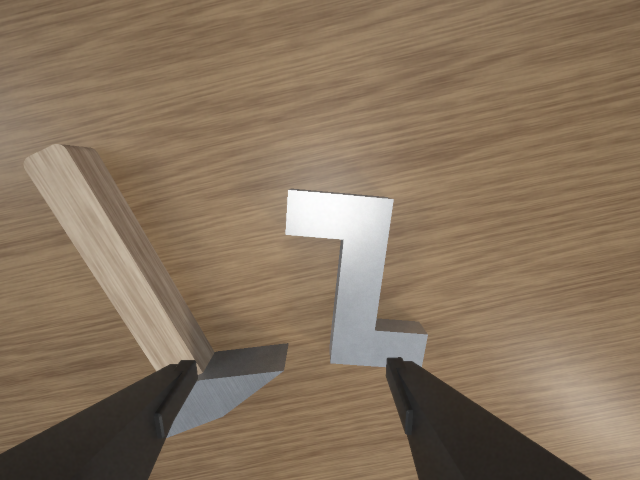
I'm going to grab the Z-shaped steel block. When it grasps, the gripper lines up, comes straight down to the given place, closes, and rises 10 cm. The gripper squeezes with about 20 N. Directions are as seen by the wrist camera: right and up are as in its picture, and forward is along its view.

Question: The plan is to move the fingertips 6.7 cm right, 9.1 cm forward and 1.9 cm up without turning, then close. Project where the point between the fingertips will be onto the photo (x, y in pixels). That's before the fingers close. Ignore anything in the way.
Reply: (402, 280)

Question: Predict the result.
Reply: A finger hits the Z-shaped steel block on the way in.
